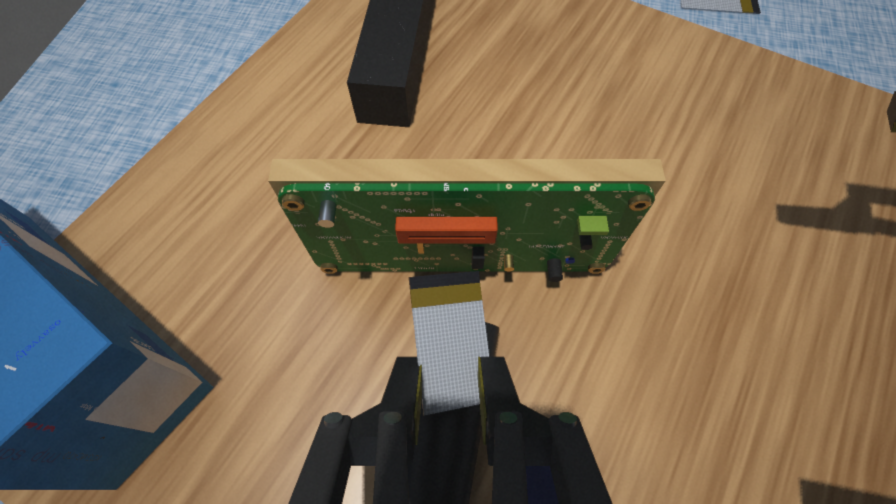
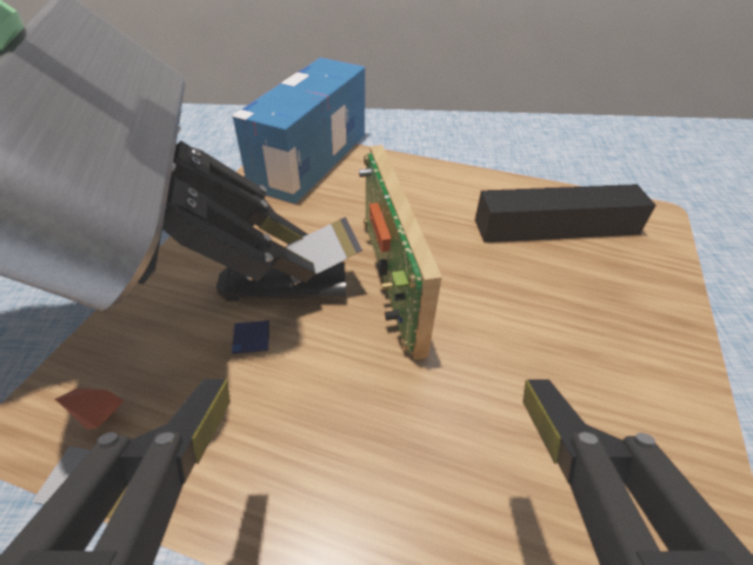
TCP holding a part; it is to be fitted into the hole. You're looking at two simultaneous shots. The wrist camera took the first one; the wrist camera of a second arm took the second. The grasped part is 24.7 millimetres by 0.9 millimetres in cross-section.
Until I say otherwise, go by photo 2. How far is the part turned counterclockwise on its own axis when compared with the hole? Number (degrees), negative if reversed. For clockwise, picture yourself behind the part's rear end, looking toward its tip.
-21

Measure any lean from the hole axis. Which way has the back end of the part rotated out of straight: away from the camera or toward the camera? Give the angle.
Away from the camera, 7°

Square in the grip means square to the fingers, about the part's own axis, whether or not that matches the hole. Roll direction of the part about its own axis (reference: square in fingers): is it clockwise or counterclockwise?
clockwise

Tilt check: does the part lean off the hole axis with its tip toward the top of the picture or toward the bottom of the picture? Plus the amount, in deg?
up, 19 deg

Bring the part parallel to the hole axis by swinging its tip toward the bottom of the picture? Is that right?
yes

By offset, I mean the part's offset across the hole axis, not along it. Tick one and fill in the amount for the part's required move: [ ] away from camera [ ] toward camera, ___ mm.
Toward camera, 2.4 mm

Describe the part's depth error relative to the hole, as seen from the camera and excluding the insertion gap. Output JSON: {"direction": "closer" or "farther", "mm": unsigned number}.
{"direction": "farther", "mm": 2.4}
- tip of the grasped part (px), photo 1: (444, 274)
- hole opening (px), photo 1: (446, 237)
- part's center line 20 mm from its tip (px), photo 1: (451, 335)
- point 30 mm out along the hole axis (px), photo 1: (446, 323)
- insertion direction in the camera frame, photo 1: [0.00, -0.90, 0.44]
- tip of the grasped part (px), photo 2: (354, 233)
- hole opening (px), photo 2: (375, 227)
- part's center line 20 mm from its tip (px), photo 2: (323, 248)
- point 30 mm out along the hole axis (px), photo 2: (323, 233)
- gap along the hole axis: 12.2 mm
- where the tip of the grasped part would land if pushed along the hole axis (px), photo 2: (374, 230)
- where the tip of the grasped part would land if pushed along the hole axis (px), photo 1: (444, 241)
